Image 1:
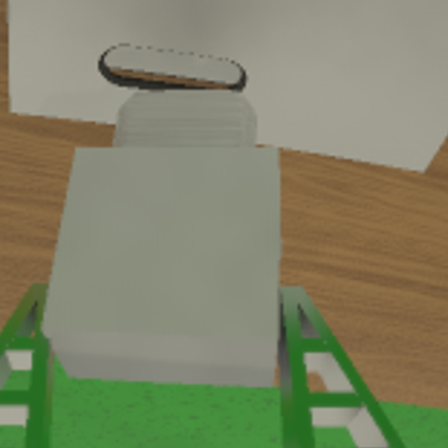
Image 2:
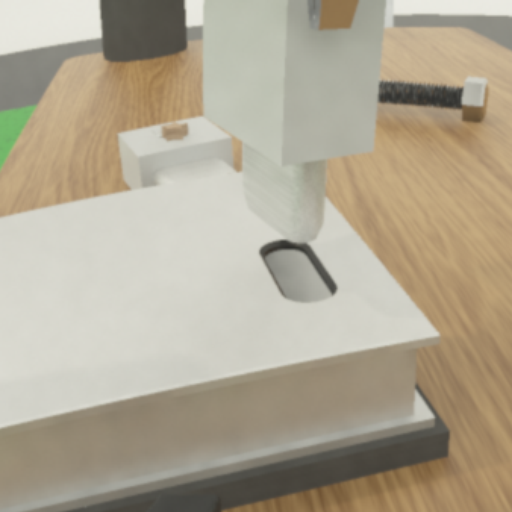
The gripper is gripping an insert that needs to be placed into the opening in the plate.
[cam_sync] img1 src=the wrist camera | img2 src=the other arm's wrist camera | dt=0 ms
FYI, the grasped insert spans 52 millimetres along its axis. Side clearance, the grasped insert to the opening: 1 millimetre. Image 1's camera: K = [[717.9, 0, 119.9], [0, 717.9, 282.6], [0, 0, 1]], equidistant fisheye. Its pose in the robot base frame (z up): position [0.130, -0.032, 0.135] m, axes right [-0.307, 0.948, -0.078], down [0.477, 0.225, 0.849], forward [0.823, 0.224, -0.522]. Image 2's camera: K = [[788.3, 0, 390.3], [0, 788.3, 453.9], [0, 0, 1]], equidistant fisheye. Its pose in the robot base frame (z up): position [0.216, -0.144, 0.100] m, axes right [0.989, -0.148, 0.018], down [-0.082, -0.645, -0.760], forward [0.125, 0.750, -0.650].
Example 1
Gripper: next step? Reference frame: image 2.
Swing the insert's tail end 4° to the left, pivoting on its leading end. Twist it 14° clockwise, as seen from its tail end. Move the insert 2.6 mm to the right and 2.3 mm nearer to the camera. Then guide it straight in.

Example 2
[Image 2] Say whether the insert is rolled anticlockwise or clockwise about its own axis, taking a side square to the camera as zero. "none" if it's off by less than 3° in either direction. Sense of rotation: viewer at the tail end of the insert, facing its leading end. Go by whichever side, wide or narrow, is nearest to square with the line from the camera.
Anticlockwise

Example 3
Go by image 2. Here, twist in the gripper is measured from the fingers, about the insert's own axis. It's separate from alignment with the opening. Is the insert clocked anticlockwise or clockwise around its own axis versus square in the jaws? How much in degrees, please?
Anticlockwise, 8°
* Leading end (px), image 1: [187, 101]
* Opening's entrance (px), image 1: [172, 72]
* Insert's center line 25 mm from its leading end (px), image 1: [178, 210]
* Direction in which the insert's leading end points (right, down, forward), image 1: [0.12, -0.87, 0.47]
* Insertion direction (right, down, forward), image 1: [0.08, -0.85, 0.52]
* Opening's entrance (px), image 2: [296, 268]
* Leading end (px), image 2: [281, 220]
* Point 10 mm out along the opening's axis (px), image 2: [294, 223]
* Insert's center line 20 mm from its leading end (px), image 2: [283, 126]
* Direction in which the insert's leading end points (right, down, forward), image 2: [-0.09, 0.75, 0.66]
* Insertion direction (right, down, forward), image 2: [-0.02, 0.76, 0.65]
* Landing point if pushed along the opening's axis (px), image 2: [283, 264]
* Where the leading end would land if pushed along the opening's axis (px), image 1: [188, 67]

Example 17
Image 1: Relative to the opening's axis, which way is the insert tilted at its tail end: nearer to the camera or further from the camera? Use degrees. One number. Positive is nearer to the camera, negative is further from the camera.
-3

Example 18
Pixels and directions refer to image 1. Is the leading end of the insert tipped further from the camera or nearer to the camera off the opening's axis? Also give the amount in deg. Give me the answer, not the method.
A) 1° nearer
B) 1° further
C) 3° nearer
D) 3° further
C
